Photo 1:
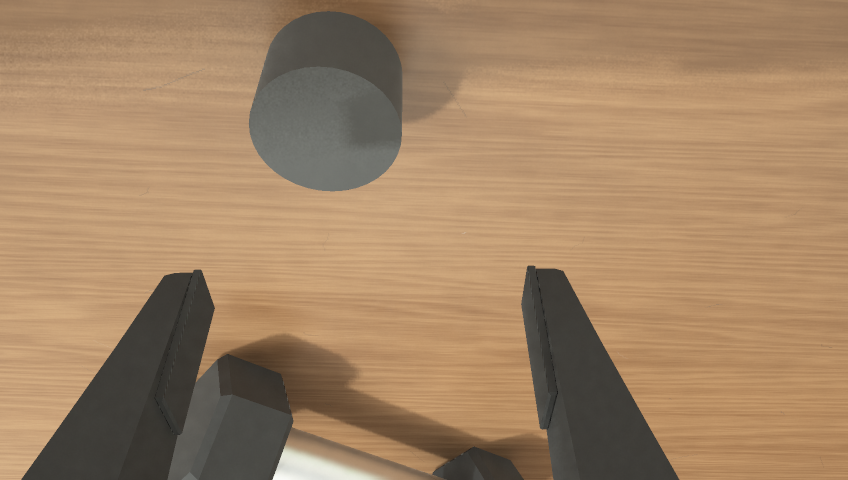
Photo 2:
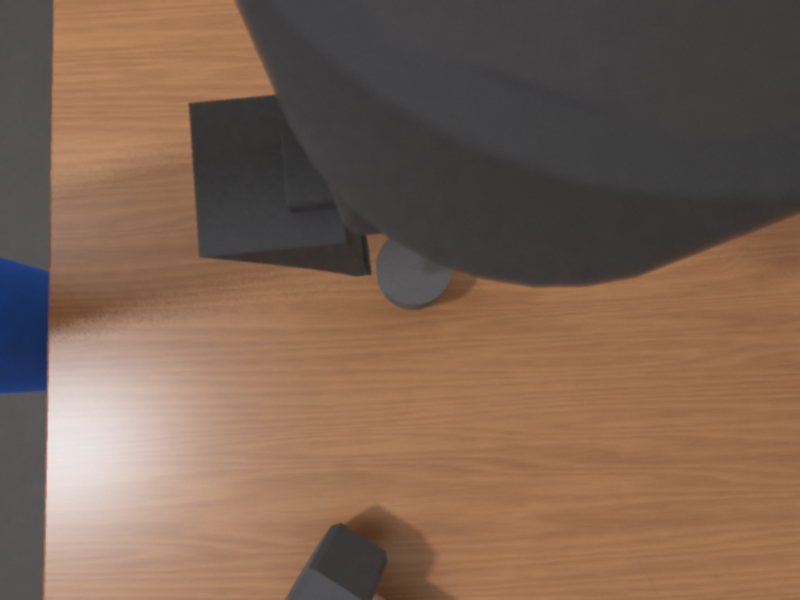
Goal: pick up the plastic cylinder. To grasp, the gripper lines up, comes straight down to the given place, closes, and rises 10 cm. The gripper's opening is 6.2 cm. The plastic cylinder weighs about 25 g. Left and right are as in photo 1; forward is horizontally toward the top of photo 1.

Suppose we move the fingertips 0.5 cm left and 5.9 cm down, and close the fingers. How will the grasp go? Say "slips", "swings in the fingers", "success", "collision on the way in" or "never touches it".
success

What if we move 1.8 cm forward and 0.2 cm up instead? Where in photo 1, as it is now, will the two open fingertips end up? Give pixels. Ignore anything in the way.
[181, 228] and [534, 224]

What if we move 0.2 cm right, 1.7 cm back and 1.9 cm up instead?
[219, 417] and [537, 412]
